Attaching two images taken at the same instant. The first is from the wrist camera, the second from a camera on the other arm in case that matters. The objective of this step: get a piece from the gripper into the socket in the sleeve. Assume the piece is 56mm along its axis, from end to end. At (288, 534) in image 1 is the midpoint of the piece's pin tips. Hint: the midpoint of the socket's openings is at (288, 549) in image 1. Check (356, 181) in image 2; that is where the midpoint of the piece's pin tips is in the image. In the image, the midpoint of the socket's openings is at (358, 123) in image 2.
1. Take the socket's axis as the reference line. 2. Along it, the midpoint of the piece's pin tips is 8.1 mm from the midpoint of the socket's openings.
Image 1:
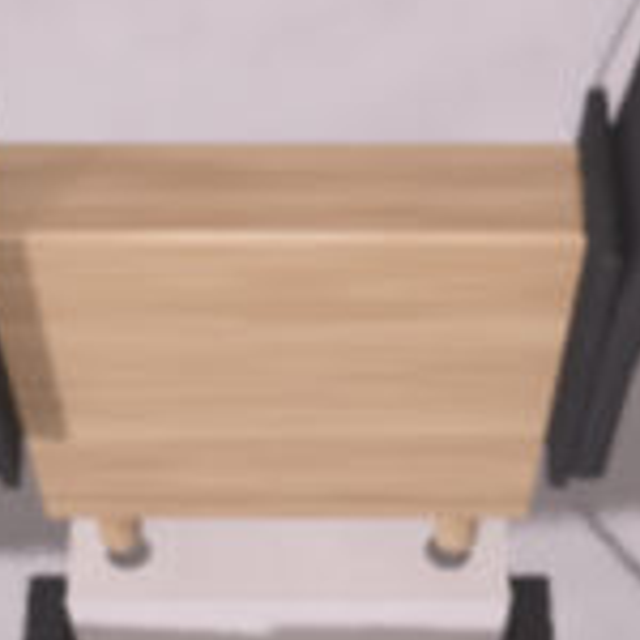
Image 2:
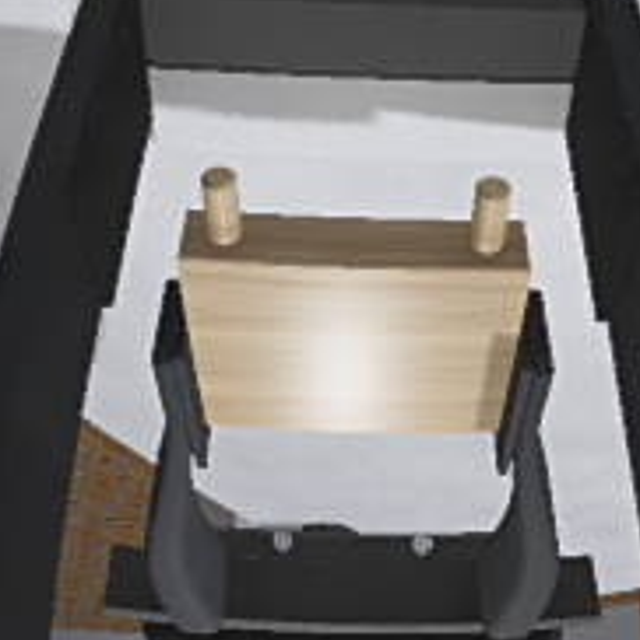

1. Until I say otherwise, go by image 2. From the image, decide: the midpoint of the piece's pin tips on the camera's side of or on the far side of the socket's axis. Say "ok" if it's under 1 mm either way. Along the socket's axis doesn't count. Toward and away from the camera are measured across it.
camera's side
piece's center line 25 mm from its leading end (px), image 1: (285, 405)
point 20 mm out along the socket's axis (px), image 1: (286, 455)
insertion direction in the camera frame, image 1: [0.00, 0.39, 0.92]
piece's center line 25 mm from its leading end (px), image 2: (353, 299)
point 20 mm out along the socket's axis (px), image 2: (356, 228)
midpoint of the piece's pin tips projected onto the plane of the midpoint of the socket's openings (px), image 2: (357, 136)
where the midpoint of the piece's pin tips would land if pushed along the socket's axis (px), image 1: (289, 570)
